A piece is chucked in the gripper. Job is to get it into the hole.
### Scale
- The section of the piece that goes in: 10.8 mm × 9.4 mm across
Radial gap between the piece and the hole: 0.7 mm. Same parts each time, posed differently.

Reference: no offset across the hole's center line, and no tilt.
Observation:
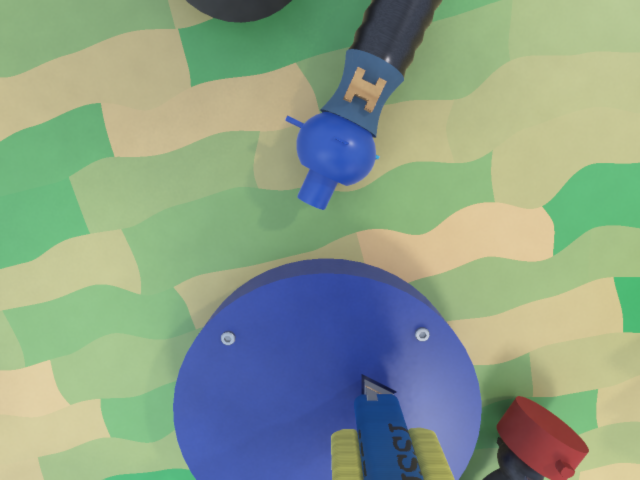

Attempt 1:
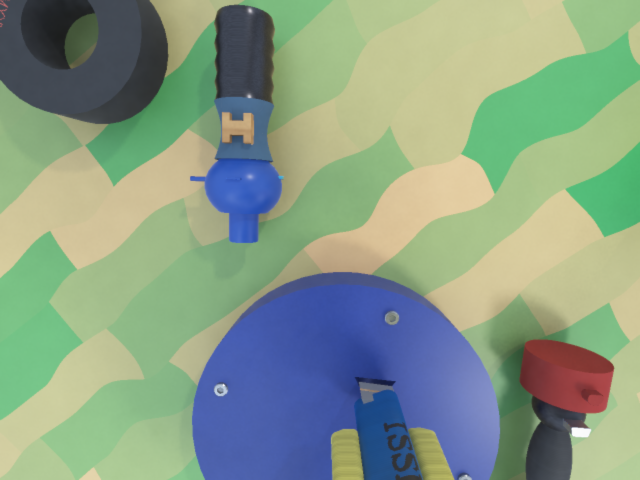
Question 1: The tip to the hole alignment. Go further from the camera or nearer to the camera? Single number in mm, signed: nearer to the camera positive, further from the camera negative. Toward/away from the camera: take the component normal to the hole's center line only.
0

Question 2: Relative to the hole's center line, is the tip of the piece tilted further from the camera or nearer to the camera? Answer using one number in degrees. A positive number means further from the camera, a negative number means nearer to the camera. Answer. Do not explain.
-6

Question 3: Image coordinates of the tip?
(373, 392)

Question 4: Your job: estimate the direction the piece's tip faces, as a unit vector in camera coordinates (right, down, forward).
[0.00, -0.24, 0.97]

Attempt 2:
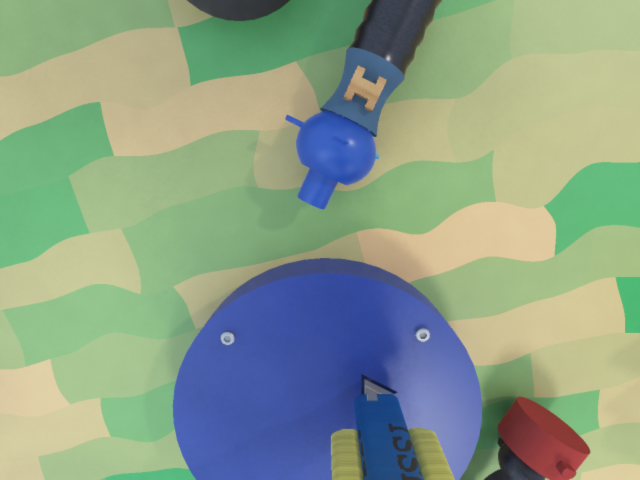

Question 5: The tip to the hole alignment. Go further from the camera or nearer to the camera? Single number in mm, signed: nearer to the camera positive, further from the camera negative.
0

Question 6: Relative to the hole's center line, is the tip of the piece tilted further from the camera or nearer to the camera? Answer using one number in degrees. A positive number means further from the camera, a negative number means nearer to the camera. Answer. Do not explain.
0

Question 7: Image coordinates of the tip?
(373, 393)

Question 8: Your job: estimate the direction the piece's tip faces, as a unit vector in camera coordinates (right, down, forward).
[0.01, -0.21, 0.98]

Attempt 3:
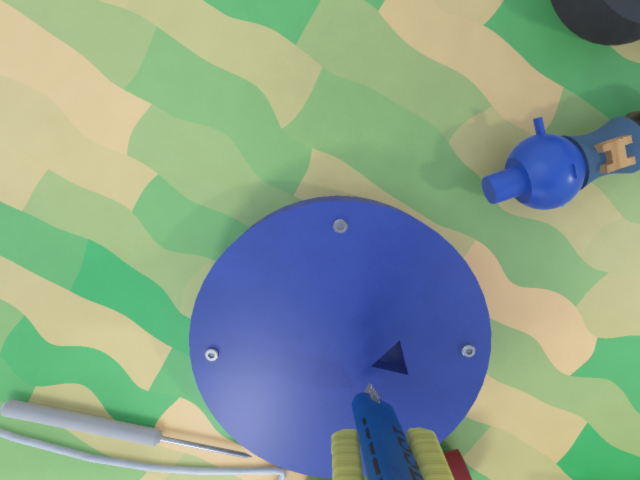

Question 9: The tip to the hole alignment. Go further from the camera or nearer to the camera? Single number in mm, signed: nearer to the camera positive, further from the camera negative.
7

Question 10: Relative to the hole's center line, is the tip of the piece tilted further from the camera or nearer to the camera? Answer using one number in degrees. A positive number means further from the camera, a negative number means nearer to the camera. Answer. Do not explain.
7

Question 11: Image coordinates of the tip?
(370, 399)

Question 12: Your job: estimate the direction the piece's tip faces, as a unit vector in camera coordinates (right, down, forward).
[-0.03, -0.08, 1.00]

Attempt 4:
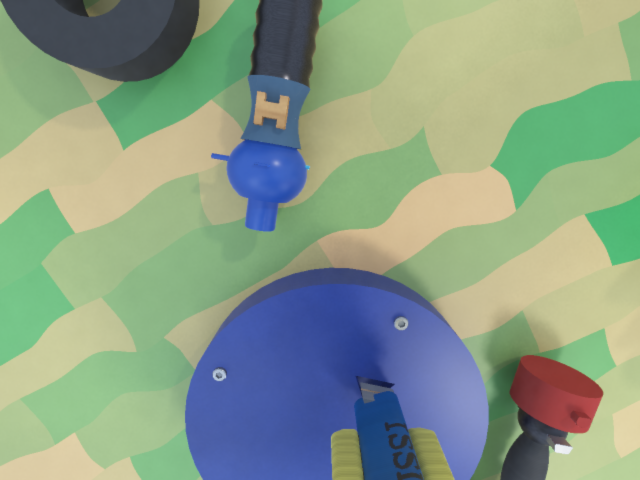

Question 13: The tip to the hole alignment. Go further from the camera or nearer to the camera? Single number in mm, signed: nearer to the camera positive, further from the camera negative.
0

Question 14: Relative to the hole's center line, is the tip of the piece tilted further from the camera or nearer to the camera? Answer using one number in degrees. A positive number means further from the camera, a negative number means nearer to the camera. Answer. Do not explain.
0

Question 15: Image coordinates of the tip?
(373, 393)

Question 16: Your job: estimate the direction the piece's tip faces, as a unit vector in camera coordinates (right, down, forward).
[0.01, -0.21, 0.98]

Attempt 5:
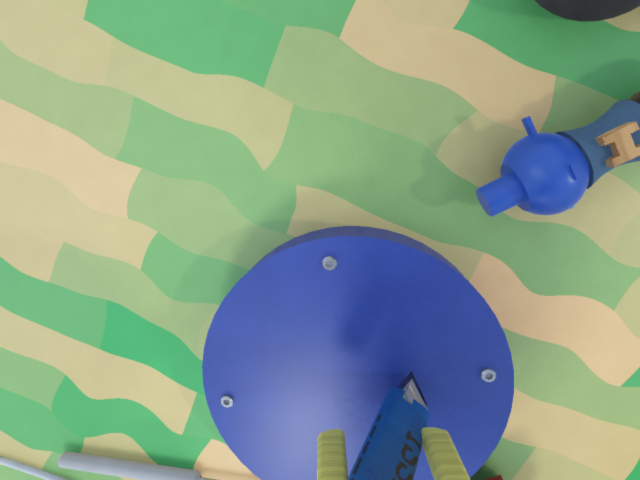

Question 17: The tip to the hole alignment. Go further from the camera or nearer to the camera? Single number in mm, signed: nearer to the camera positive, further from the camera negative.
0

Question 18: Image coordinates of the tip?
(410, 395)

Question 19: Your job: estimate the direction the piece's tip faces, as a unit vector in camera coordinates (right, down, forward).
[0.42, -0.20, 0.88]

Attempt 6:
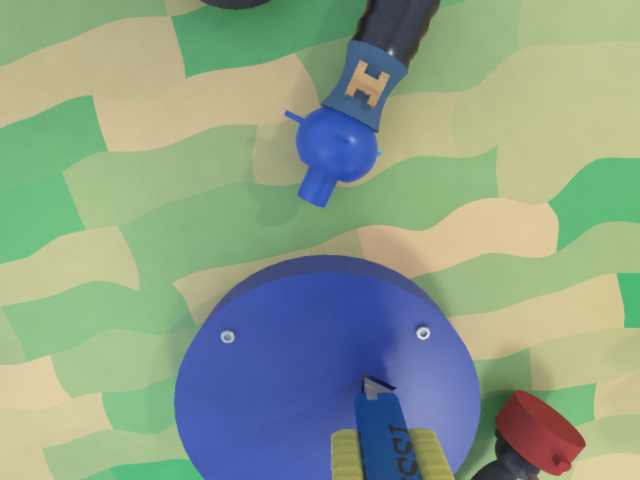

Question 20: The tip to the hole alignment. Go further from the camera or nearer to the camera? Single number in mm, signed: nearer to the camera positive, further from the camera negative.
0

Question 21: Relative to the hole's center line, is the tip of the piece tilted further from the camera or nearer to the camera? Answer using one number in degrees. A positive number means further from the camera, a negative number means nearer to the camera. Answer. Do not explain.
0

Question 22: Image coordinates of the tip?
(373, 391)

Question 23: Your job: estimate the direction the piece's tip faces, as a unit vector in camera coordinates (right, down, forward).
[0.00, -0.26, 0.97]

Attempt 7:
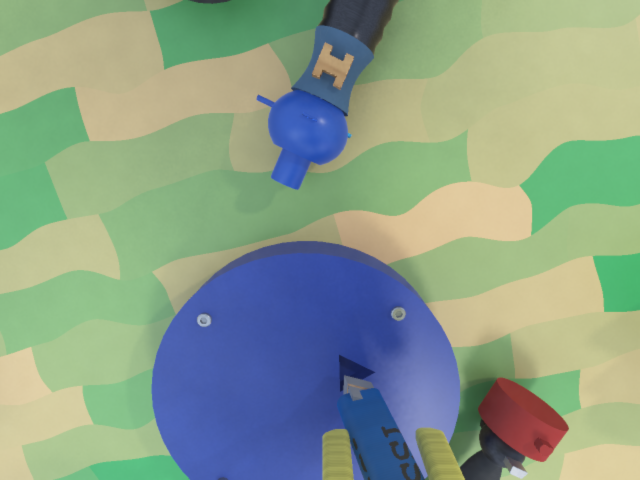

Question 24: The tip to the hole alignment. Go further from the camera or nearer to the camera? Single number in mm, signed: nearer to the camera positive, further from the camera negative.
2

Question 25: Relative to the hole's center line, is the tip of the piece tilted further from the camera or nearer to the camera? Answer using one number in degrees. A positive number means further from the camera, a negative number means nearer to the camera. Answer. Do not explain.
-15

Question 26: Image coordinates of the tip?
(352, 385)

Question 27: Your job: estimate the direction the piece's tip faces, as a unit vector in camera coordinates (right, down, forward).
[-0.26, -0.42, 0.87]
